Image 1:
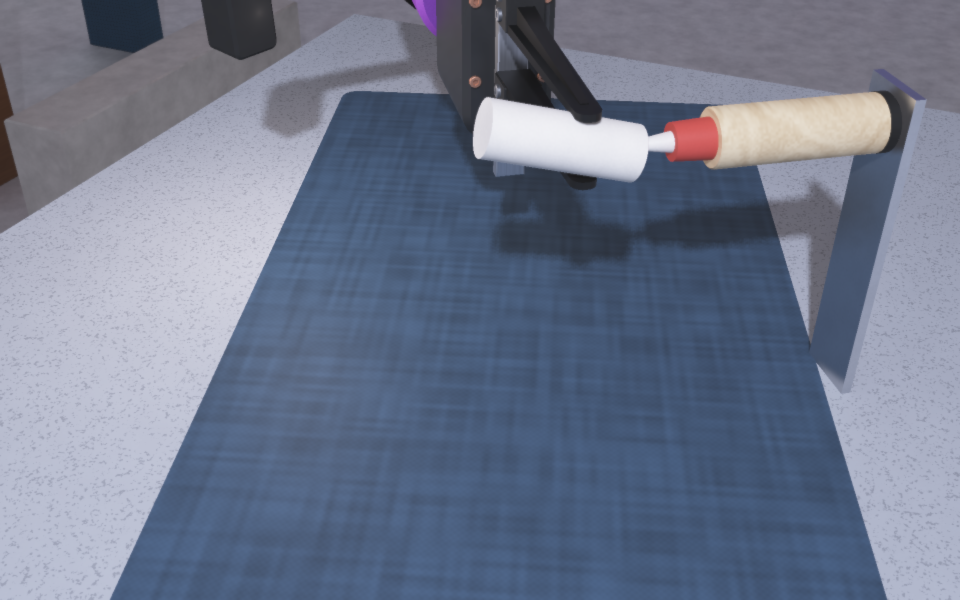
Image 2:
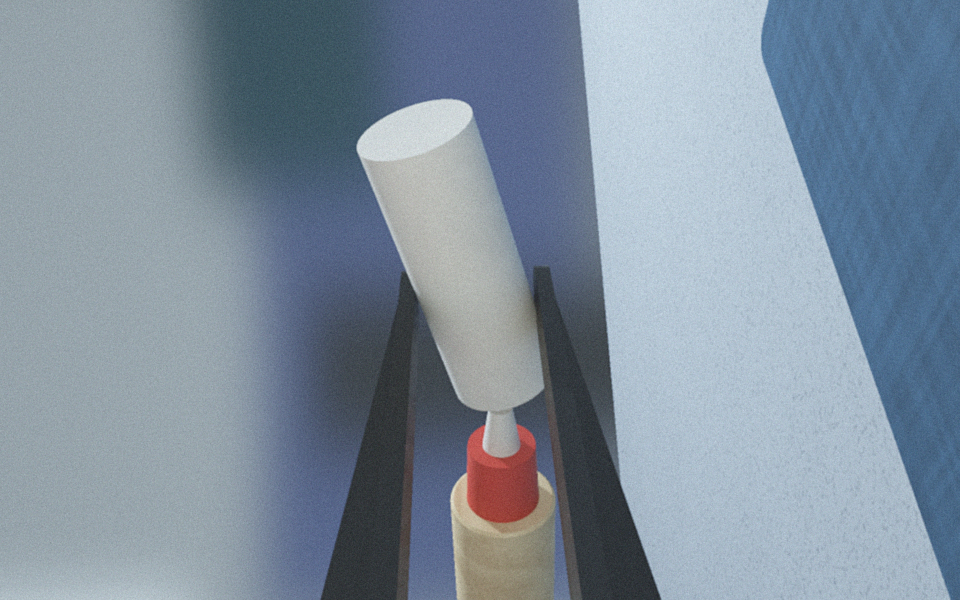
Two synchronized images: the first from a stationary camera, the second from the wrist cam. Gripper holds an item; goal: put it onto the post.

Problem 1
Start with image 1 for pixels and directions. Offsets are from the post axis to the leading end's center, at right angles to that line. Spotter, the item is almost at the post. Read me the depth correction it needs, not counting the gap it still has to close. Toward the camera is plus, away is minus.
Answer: -2.9 mm
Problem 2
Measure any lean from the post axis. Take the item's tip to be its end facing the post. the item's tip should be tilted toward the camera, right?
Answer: yes
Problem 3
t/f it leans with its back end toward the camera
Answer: true
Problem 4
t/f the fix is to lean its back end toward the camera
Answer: false
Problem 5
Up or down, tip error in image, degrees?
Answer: Down 14°
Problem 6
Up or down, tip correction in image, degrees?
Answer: Up 14°
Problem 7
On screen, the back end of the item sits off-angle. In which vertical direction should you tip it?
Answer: Down
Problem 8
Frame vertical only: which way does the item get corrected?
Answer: Toward the top
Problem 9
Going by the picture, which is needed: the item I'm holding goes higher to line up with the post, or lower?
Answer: higher
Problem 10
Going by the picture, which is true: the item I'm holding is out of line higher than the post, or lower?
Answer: lower
